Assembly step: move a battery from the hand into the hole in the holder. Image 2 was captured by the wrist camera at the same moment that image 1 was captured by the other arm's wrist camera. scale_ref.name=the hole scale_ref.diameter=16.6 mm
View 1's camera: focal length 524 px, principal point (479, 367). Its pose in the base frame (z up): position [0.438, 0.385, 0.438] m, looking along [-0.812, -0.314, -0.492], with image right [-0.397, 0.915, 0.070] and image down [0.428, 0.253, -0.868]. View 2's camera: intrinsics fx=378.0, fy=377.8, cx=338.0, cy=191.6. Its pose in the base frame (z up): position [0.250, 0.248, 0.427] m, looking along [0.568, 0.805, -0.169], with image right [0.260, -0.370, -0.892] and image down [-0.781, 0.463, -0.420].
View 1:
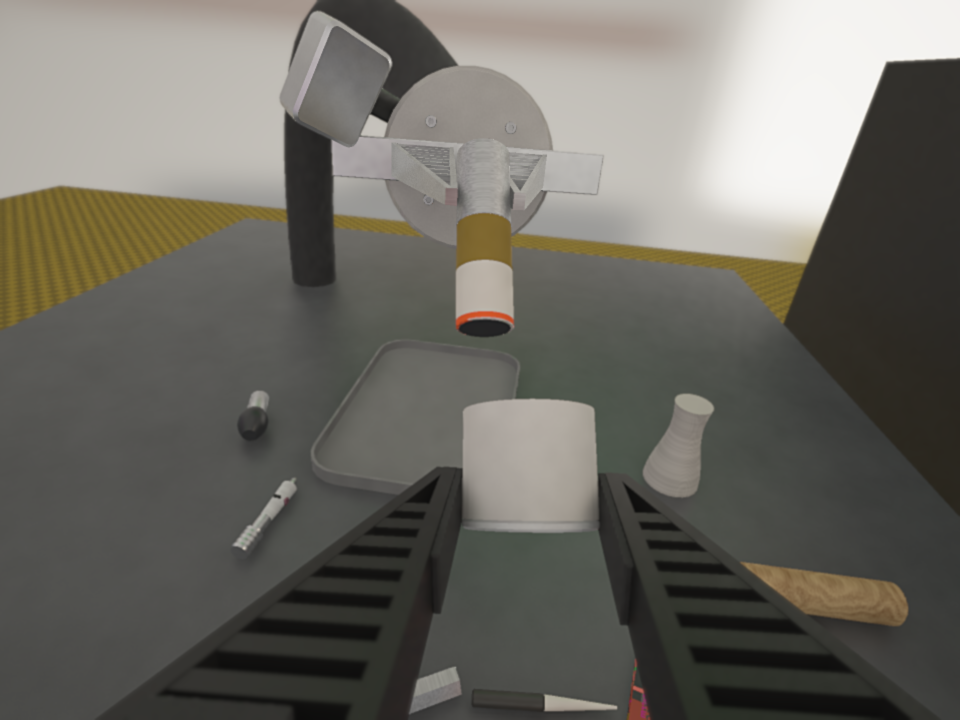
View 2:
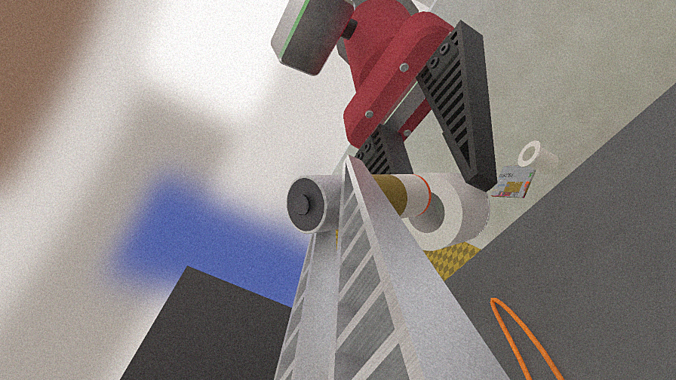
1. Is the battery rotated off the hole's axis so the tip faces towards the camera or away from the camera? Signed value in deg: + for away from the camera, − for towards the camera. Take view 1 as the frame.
-1
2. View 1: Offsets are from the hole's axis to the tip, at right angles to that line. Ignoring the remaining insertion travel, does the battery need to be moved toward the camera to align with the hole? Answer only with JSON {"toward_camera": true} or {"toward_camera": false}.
{"toward_camera": false}
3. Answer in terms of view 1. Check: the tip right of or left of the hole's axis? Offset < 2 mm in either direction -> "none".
left
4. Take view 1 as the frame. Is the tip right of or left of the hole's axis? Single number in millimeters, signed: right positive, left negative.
-10.4
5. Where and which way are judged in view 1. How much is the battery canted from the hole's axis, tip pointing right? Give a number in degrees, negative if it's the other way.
1
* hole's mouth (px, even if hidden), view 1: (528, 411)
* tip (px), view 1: (484, 329)
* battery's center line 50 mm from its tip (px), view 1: (483, 155)
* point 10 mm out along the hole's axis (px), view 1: (527, 370)
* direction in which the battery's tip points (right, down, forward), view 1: [0.01, 0.96, -0.27]
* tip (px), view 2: (412, 195)
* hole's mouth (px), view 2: (425, 211)
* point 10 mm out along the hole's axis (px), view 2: (411, 213)
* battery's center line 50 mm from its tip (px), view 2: (304, 204)
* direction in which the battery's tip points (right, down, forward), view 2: [0.67, -0.04, 0.74]
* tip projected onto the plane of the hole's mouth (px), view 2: (441, 192)
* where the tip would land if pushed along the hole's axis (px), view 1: (484, 411)
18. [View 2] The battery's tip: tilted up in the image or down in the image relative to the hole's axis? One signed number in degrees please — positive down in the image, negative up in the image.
0
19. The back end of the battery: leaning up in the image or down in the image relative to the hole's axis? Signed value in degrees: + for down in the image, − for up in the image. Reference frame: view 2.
0
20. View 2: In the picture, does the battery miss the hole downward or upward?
It misses upward in the picture.
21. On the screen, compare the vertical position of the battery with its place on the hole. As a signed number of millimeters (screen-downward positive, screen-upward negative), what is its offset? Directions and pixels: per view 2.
-6.5 mm
